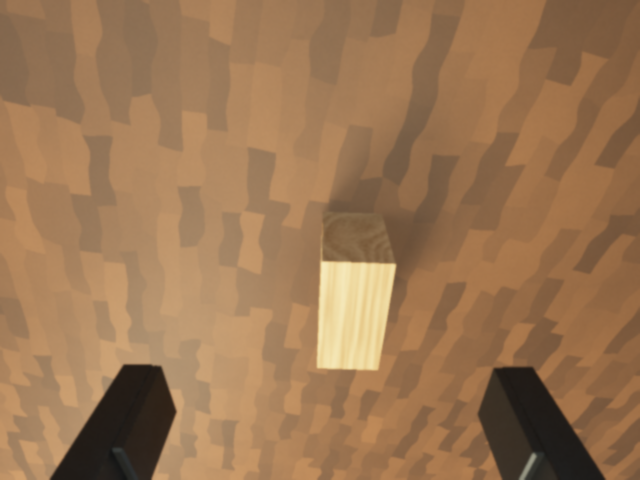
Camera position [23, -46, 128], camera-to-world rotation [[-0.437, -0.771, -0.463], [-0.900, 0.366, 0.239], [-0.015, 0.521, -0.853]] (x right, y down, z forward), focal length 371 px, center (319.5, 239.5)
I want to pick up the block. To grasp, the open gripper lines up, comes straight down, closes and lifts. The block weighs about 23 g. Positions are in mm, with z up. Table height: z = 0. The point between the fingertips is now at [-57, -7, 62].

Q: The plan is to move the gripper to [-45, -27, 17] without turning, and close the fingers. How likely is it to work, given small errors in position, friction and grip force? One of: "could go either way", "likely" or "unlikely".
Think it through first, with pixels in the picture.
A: Open fingertips: [237, 244] and [484, 244]
Their height above the table: 17 mm
Way in: clear.
The fingers overlap it by 17 mm from their tips.
Width at the pads: 23 mm
Once gripped, the pads press on it head-on.
Weight: about 23 g
Center of mass: [349, 289], 20 mm horizontally from the middle of where it's gripped
The pads can hold that.
Answer: likely
